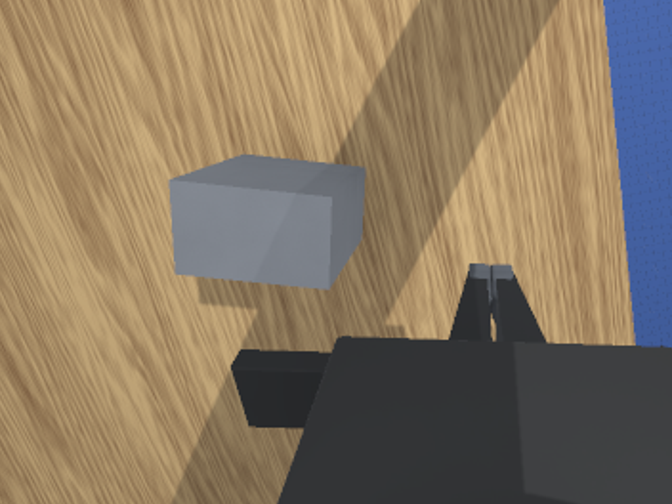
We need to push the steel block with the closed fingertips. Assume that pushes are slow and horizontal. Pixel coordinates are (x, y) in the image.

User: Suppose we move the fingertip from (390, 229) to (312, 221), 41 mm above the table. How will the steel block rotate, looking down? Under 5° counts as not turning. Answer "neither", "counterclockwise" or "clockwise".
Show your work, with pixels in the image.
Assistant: In the image, it goes mostly left.
The center of mass is at (281, 214). Projected to the push's height, it's at (276, 217).
The push's line passes through the center of mass.
Pushing left, through the center of mass, slides it with almost no turn.
Answer: neither
